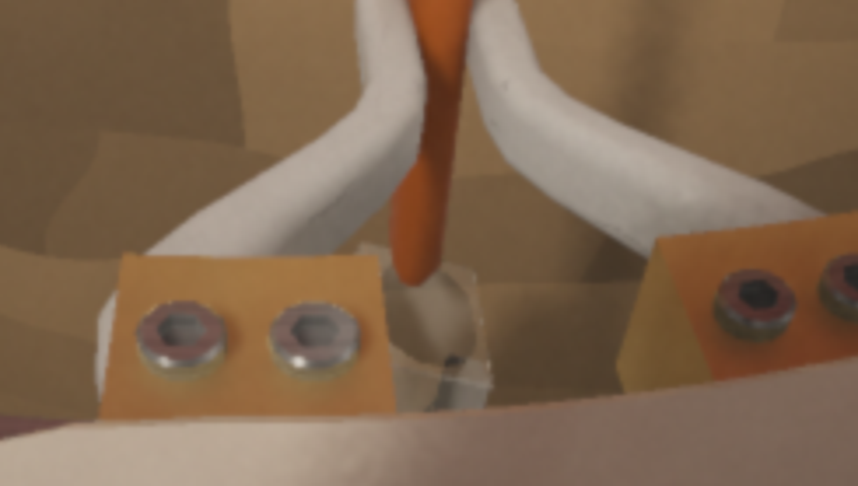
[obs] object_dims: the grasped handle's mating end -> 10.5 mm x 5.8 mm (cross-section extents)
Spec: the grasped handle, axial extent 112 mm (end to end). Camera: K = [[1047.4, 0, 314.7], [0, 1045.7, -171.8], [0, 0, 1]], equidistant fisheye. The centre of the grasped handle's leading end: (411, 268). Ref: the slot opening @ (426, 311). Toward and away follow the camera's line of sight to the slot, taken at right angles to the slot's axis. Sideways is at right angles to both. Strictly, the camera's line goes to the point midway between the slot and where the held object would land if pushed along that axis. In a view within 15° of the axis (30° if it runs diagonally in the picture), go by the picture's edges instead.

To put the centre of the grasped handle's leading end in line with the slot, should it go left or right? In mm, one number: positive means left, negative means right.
-4.6
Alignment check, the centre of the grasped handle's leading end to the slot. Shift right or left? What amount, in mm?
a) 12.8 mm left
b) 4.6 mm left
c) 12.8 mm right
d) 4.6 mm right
d
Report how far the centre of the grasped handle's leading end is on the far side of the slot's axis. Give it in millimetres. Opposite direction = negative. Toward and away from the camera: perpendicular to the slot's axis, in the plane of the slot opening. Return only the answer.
-3.2
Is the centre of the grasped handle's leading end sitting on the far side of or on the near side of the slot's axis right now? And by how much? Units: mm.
3.2 mm to the near side
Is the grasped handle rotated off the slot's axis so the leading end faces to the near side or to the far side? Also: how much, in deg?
9.6 degrees to the far side
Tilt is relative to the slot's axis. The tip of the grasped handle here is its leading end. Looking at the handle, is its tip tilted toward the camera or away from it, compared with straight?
away
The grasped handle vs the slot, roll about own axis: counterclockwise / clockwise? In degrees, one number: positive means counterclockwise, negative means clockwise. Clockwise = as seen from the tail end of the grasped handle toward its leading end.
2.3
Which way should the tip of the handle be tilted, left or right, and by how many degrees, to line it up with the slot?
Left, 17.1 degrees
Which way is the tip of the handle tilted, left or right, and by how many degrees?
Right, 17.1 degrees
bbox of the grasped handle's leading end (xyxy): [396, 250, 427, 286]
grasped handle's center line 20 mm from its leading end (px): (424, 144)
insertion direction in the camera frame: [-0.35, 0.87, 0.35]
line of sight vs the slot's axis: 48.4 degrees
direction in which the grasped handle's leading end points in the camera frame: [-0.02, 0.92, 0.38]
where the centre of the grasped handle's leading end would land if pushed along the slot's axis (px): (387, 307)
